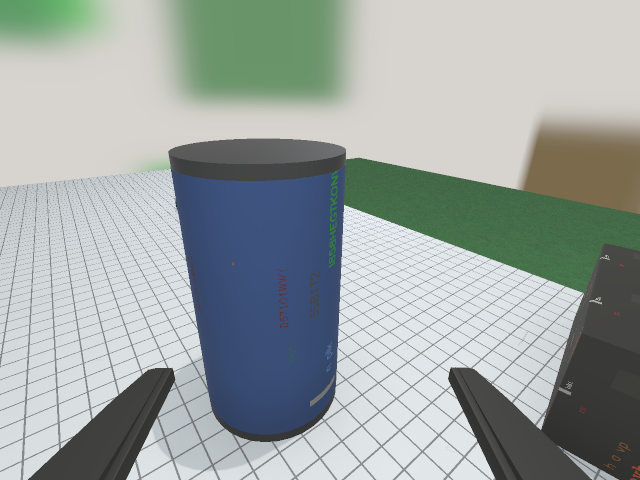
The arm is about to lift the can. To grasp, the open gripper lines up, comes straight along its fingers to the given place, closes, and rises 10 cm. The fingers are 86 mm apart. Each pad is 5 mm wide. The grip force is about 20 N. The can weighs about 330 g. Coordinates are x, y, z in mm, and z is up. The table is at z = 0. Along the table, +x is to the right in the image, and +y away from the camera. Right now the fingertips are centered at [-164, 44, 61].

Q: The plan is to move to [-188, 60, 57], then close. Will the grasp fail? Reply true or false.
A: true

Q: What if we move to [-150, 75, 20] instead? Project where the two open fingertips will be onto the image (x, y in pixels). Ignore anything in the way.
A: [249, 387] and [439, 387]

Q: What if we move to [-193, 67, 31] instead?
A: [141, 384] and [348, 383]
